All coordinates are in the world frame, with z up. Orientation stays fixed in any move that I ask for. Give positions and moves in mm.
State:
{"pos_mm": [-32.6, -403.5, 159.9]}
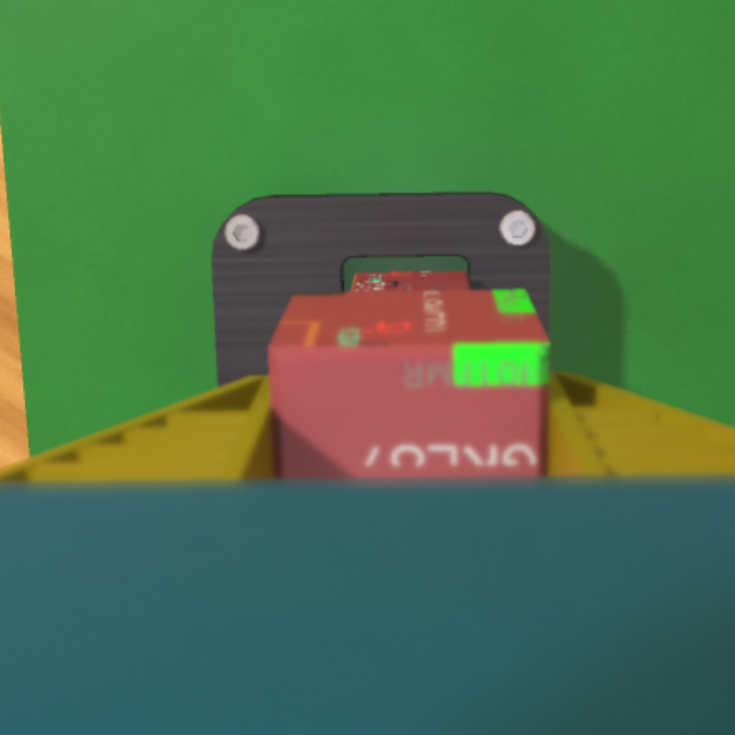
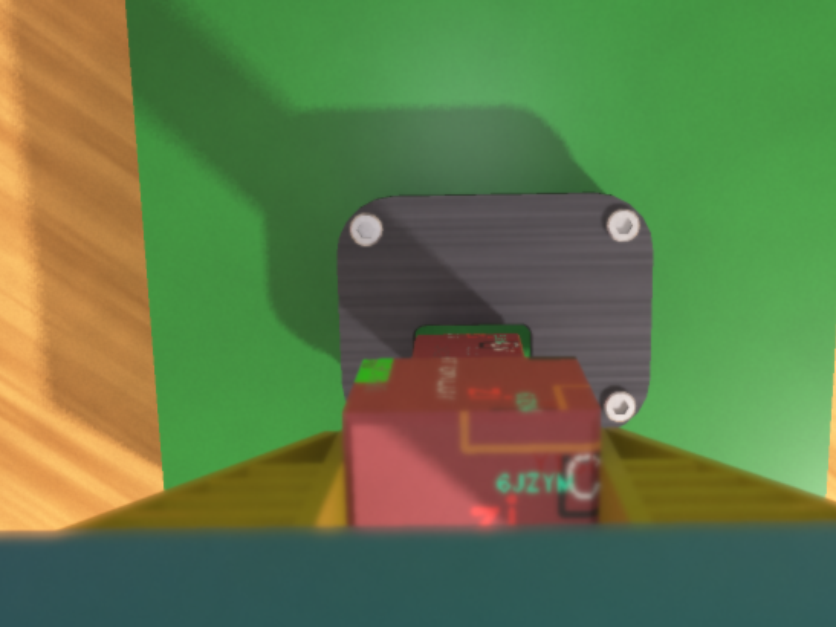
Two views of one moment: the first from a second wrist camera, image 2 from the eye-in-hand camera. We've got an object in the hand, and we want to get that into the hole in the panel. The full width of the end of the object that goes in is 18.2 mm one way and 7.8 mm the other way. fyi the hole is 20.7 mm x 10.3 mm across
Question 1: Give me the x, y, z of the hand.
[-32.6, -403.5, 159.9]
